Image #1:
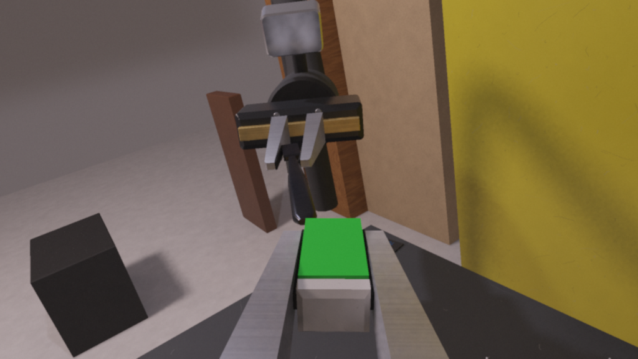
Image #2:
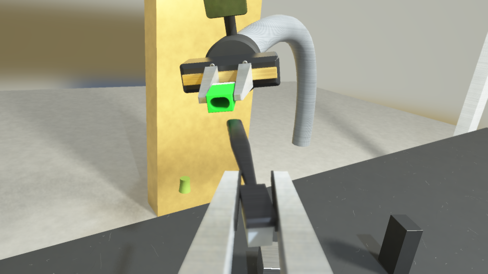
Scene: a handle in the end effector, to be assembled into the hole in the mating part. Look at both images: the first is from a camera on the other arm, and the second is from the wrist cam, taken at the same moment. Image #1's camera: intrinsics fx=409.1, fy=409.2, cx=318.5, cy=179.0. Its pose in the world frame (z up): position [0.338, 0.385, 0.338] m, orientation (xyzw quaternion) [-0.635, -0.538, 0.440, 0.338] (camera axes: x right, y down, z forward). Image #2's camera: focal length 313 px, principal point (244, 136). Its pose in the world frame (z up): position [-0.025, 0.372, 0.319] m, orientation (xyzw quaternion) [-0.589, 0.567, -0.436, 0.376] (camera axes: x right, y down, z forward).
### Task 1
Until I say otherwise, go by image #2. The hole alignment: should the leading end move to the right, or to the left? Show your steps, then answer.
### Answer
Leading end at (233, 121), hole at (219, 103)
Gap along the axis ≈ 24.2 mm
Pushed straight in, it lands at (235, 110)
Its miss has a component of 17.6 px to the right
Scale that way ≈ 1.31 px/mm
Offset = 17.6 / 1.31 = 13.4 mm
Answer: Left
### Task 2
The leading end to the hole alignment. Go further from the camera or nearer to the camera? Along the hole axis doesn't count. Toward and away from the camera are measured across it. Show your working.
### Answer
Image #2: leading end at (233, 121), hole at (219, 103)
Image #1: leading end at (305, 221), hole at (333, 234)
Let g be the gap along the axis, d the offset away from image #2's camera, and s the offset to the right in image #2
s ≈ 13.4 mm
In image #2 it looks 7.6 mm out along the axis: 0.29 g + 0.95 d - 0.09 s = 7.6
In image #1 it looks 5.6 mm out along the axis: 0.48 g - 0.81 d - 0.34 s = 5.6
Solving: g = 24.3 mm, d = 1.9 mm
Answer: Nearer
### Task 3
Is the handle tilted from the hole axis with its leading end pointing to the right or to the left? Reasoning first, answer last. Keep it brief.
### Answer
Leading end at (233, 121)
50 mm back along its center line: (241, 149)
If it were straight, that would be at (227, 150)
The difference has a component of 13.0 px to the right
At about 1.83 px/mm, that's 13.0 / 1.83 = 7.1 mm
Its back end leans asin(7.1 / 50) = 8° that way, so its leading end points to the left
Answer: Left
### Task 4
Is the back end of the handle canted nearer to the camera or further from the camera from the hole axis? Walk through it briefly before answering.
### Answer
Leading end at (233, 121)
50 mm back along its center line: (241, 149)
If it were straight, that would be at (227, 150)
The difference has a component of 4.7 px nearer to the camera
At about 1.67 px/mm, that's 4.7 / 1.67 = 2.8 mm
Its back end leans asin(2.8 / 50) = 3° that way, so its leading end points further from the camera
Answer: Nearer
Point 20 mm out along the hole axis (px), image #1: (333, 211)
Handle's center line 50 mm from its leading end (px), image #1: (297, 180)
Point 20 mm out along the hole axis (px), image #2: (216, 111)
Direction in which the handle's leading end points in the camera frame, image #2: [-0.12, -0.36, 0.93]
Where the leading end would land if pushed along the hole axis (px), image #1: (301, 251)
